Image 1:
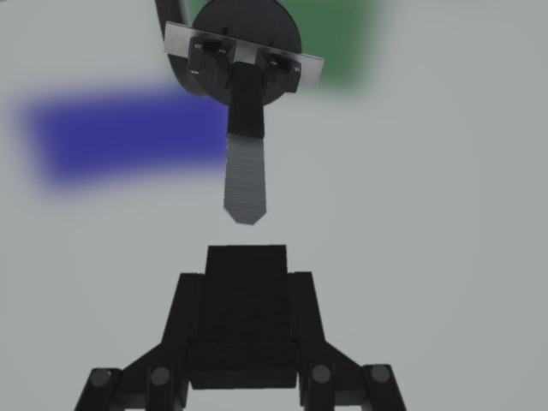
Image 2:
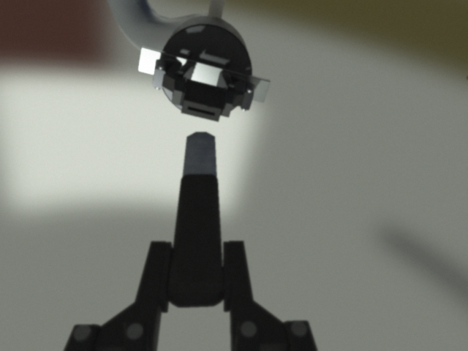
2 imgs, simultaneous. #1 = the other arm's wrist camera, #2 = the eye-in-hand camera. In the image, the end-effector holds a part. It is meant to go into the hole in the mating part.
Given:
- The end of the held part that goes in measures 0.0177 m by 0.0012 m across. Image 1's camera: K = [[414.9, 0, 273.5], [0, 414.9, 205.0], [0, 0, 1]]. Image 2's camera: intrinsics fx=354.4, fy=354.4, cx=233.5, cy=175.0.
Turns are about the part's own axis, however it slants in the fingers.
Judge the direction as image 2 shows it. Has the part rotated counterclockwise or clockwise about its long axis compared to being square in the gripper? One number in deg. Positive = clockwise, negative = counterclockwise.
0
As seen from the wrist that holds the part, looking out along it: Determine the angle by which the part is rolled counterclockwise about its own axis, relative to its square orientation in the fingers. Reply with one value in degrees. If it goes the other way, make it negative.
0
